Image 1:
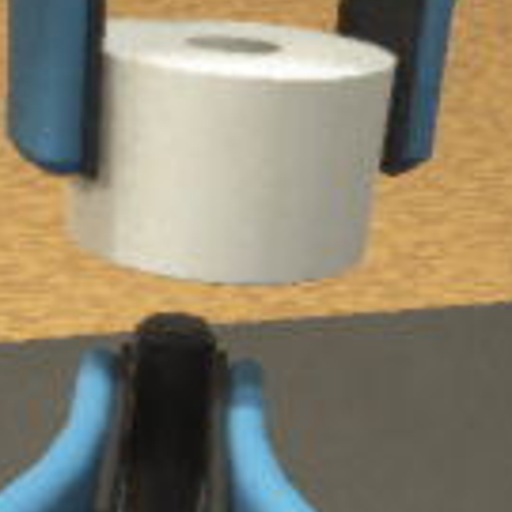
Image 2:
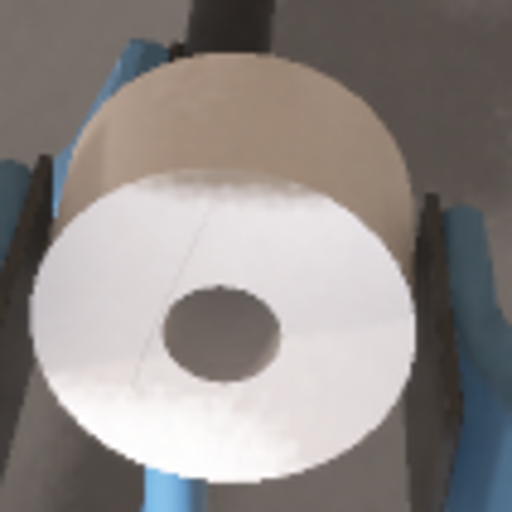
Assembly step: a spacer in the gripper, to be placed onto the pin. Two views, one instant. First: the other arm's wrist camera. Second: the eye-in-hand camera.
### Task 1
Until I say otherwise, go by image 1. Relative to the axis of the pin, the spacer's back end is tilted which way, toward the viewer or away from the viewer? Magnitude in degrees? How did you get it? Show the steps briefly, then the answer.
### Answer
If it were straight, the spacer would be seen about 75° from end-on
It's seen about 73° from end-on
Its back end leans 75 - 73 = 2° toward the viewer, so its leading end points away from the viewer
Final answer: 2 degrees toward

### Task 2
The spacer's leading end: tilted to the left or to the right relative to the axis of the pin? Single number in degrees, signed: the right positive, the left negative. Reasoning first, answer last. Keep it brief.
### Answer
Leading end at [215, 236]
20 mm back along its center line: [233, 59]
If it were straight, that would be at [233, 58]
The difference has a component of 0.4 px to the left
At about 9.2 px/mm, that's 0.4 / 9.2 = 0.0 mm
Its back end leans asin(0.0 / 20) = 0° that way
Final answer: 0
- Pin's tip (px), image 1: [177, 321]
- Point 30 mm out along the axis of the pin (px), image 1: [200, 63]
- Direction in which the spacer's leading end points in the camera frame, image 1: [-0.07, 0.88, 0.47]
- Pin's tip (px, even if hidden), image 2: [216, 136]
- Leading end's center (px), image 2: [237, 209]
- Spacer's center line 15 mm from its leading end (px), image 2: [226, 294]
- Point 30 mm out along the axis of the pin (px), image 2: [196, 293]
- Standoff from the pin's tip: 11.0 mm
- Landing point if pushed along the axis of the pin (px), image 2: [242, 156]
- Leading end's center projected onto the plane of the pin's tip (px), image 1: [206, 326]

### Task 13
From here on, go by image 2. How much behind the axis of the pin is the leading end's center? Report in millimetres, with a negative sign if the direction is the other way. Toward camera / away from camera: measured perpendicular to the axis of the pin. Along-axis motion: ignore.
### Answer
+2.0

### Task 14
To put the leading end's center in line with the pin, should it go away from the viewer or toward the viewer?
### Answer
Toward

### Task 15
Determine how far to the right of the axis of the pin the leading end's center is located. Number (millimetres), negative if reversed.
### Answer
+3.0

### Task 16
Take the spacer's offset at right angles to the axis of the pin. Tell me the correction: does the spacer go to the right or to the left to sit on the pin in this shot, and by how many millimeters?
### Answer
To the left, 3.0 millimeters
